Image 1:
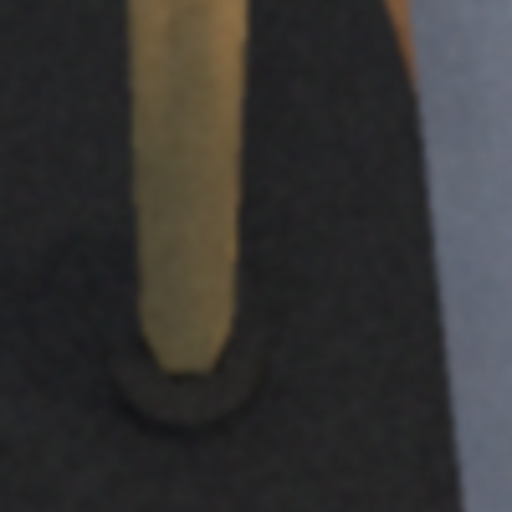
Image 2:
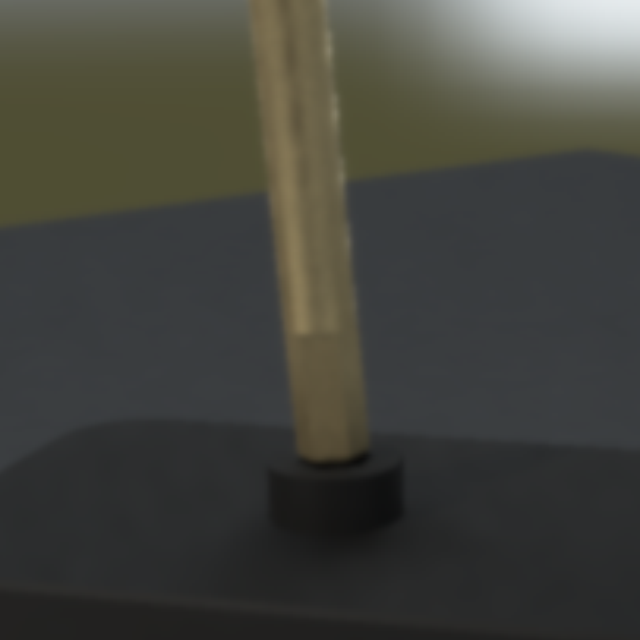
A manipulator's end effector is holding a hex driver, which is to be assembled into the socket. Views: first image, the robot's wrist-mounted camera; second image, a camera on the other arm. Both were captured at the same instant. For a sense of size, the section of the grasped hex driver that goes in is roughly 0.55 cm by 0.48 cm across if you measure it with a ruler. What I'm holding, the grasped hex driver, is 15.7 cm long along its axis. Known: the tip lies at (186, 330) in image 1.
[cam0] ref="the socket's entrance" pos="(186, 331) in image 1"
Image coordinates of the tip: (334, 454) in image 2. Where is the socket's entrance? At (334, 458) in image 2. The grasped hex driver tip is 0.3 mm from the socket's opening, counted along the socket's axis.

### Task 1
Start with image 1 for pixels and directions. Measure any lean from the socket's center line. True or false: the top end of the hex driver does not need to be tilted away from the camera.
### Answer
False

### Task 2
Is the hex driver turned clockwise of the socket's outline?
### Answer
Yes.

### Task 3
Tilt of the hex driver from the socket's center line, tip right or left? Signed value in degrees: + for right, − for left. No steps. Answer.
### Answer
-1

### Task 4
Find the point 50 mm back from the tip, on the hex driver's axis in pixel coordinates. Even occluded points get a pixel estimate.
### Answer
(186, 82)

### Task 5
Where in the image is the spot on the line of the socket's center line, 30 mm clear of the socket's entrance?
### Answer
(177, 156)

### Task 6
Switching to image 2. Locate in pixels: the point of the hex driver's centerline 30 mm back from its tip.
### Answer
(293, 57)

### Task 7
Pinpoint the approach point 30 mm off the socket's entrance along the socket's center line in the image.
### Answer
(321, 61)

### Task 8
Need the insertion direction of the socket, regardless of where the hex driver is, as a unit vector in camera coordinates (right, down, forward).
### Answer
[0.00, 0.97, 0.25]

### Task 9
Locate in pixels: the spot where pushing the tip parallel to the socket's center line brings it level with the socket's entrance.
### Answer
(334, 458)

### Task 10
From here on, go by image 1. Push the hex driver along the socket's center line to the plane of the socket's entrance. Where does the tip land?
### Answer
(187, 332)

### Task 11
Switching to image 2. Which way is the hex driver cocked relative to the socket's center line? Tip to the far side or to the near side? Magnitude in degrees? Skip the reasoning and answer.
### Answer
near side, 2 degrees

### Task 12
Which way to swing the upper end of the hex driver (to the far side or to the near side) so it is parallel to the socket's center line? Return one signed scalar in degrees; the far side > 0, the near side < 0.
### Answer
-2
